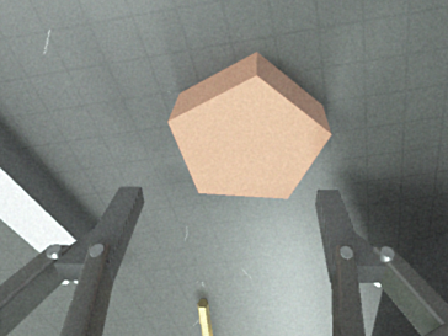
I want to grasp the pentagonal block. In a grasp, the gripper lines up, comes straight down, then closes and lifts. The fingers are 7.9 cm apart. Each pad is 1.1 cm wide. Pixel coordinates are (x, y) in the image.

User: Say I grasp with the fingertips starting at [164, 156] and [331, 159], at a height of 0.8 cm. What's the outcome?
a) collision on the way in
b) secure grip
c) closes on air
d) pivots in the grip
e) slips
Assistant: b
